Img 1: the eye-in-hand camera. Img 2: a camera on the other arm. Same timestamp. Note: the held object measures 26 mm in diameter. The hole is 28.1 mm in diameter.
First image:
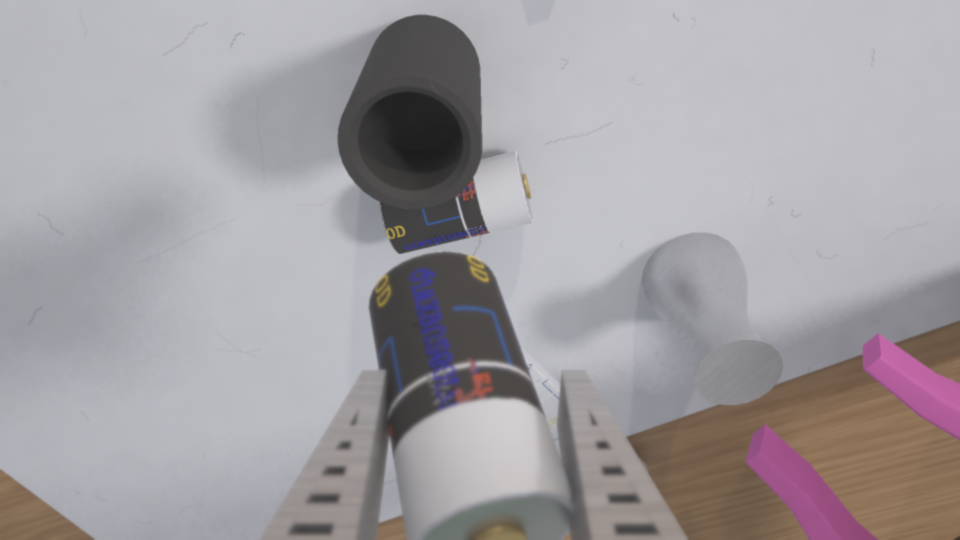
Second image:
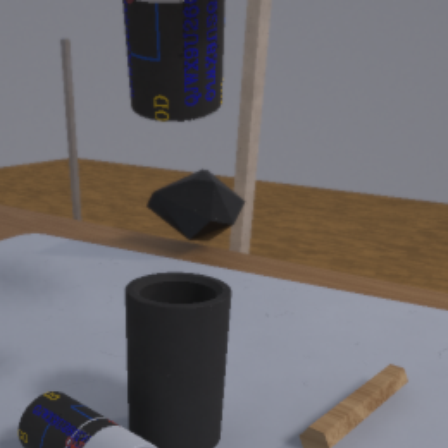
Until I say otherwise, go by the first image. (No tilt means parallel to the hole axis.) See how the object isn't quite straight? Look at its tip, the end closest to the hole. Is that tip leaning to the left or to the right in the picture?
Left
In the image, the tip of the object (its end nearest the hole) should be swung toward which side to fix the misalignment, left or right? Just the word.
right
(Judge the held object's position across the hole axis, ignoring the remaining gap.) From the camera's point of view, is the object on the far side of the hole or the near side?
The far side
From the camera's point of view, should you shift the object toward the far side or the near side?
The near side
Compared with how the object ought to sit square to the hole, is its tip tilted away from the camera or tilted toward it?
Toward it
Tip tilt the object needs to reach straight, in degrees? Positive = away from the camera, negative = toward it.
+9°
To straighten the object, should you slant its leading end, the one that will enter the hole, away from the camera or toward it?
away
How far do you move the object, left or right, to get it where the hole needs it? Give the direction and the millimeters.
10 mm left
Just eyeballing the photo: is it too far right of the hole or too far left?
It's too far right.
